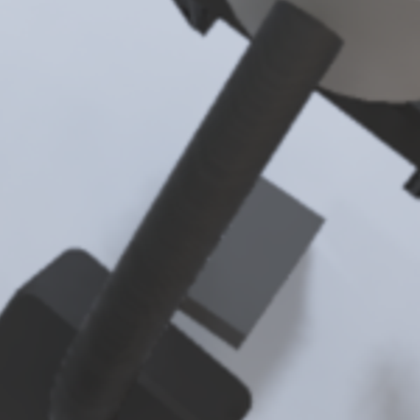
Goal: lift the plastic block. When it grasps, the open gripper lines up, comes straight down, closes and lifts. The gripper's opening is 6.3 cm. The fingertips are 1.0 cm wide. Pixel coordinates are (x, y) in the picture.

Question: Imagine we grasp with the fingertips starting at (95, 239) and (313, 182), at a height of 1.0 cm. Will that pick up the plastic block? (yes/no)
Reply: no
